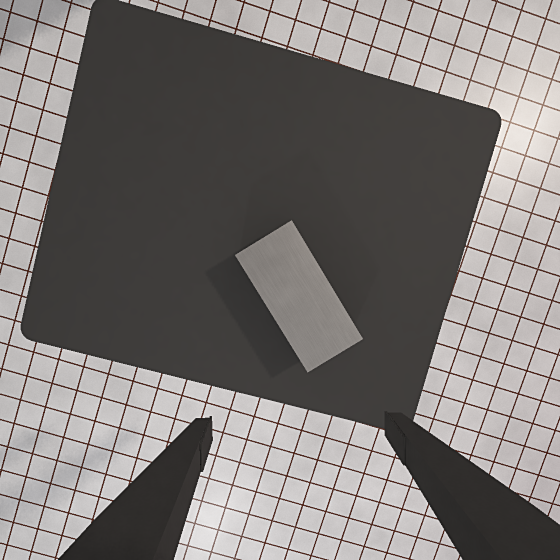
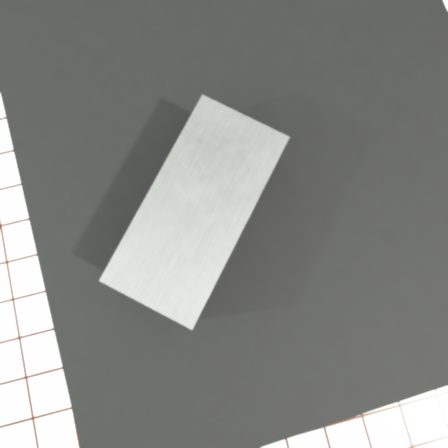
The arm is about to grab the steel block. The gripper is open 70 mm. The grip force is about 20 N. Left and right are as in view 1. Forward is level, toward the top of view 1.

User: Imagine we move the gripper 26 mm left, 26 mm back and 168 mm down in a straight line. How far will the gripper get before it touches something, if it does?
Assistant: All the way
